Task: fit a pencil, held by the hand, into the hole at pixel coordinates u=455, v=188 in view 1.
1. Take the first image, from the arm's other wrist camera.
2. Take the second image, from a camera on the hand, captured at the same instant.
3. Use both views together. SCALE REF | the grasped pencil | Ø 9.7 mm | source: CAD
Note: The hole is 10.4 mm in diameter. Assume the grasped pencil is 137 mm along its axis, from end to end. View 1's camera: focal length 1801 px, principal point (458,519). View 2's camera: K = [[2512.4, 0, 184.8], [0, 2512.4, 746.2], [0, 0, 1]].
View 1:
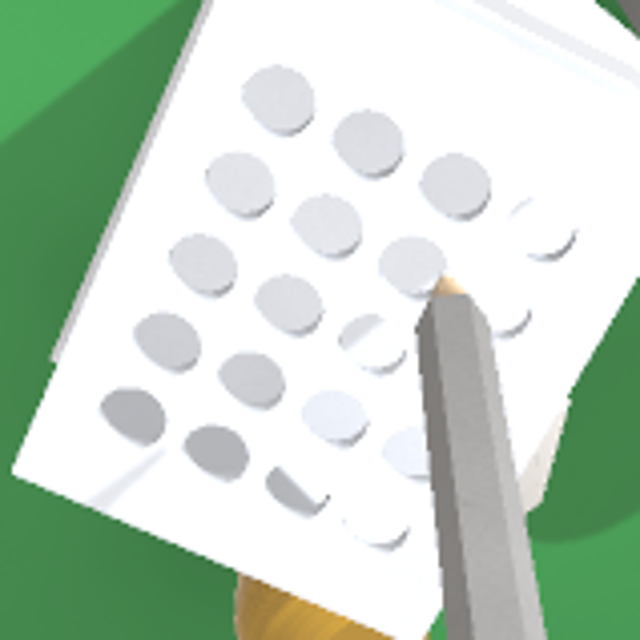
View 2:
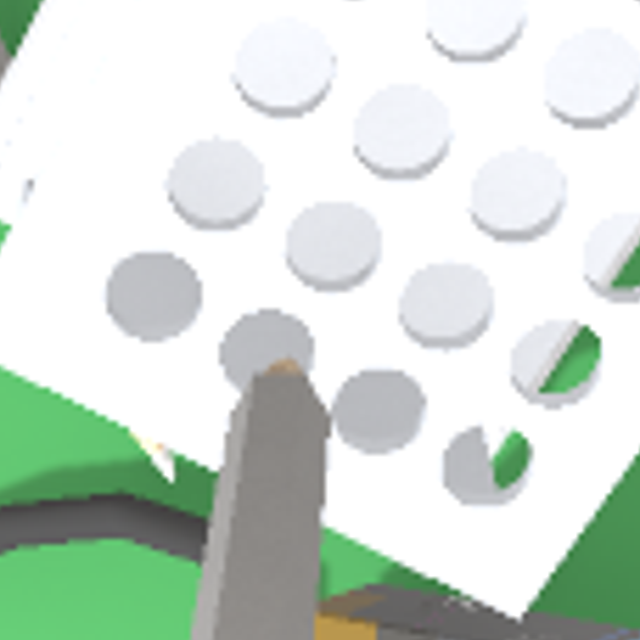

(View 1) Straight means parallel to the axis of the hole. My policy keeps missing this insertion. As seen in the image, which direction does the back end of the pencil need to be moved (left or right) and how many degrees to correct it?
Left, 5 degrees
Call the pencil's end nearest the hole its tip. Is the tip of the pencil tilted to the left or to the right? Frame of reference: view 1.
The tip is tilted to the left.
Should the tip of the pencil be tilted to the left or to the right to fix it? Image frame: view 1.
The tip should be tilted to the right.
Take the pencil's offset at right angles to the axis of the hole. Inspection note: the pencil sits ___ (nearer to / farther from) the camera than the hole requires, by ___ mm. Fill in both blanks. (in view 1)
Farther from, 6.7 mm
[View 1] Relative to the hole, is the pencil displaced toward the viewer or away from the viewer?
Away from the viewer
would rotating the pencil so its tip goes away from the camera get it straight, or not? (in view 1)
yes
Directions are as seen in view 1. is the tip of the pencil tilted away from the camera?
no
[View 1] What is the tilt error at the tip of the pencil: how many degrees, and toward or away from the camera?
3° toward the camera
